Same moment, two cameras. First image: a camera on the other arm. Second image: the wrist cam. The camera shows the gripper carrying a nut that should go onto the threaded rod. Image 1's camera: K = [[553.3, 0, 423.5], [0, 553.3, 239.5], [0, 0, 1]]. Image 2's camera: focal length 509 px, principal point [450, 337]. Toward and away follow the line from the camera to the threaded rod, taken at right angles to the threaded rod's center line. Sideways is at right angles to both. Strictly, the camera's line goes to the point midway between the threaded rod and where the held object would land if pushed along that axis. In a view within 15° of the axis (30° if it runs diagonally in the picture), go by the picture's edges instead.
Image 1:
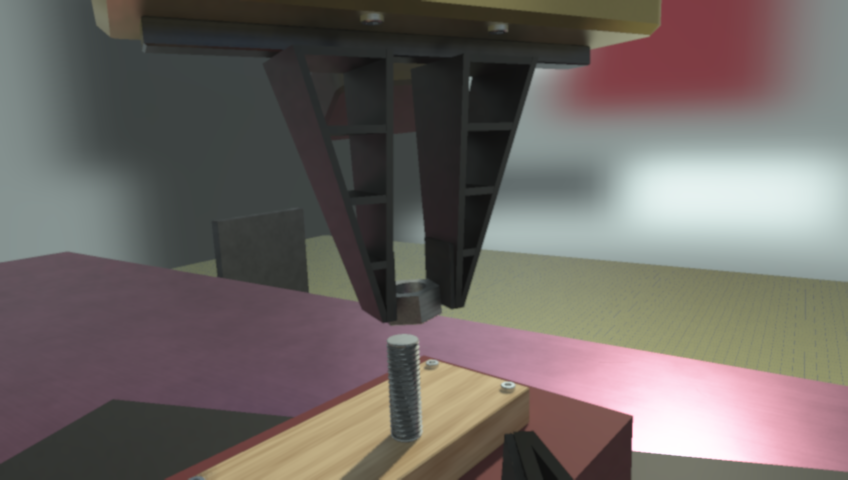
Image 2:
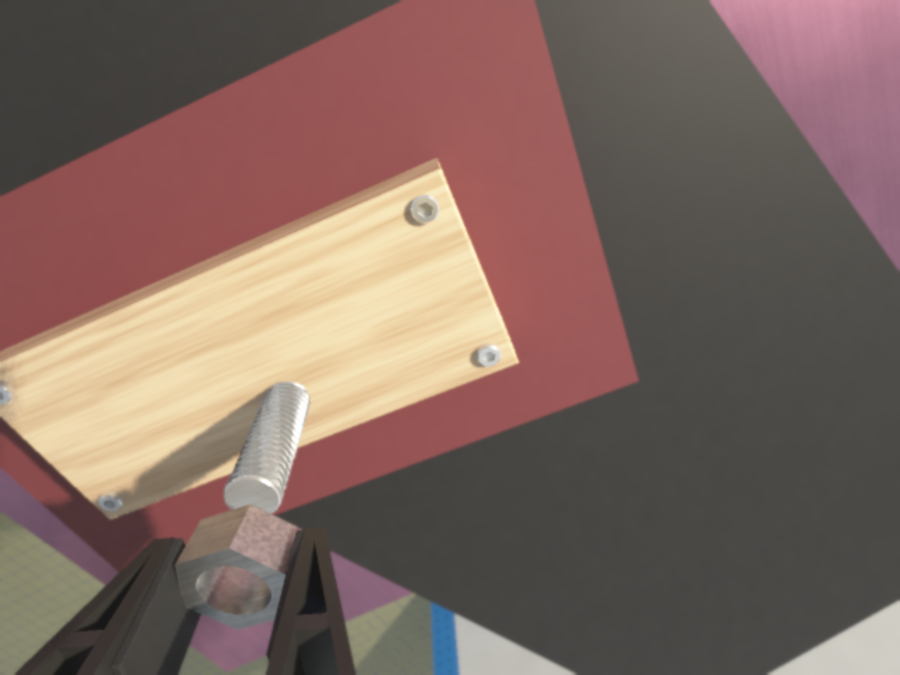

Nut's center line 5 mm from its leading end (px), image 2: [242, 570]
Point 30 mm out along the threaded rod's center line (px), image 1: [398, 239]

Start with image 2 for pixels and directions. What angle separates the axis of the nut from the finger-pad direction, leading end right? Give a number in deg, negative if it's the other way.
5
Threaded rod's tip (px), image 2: [251, 498]
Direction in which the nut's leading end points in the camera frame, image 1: [0.11, 0.97, 0.21]

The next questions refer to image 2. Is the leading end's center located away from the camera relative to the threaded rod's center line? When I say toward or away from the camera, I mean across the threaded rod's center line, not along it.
Yes

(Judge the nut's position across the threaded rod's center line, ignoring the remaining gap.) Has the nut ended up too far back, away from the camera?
Yes
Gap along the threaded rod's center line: 7.7 mm
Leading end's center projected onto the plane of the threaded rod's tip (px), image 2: [266, 507]
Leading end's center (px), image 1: [411, 315]
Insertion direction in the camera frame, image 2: [-0.07, -0.46, 0.88]
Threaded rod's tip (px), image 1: [402, 339]
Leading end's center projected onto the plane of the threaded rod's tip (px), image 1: [412, 340]
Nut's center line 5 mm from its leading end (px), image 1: [409, 299]
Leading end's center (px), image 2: [254, 543]

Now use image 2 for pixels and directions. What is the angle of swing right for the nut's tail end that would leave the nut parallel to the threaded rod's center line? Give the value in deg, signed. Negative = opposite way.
5

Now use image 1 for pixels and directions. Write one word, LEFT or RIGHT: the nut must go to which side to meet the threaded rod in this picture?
LEFT

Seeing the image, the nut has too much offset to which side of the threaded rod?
The right
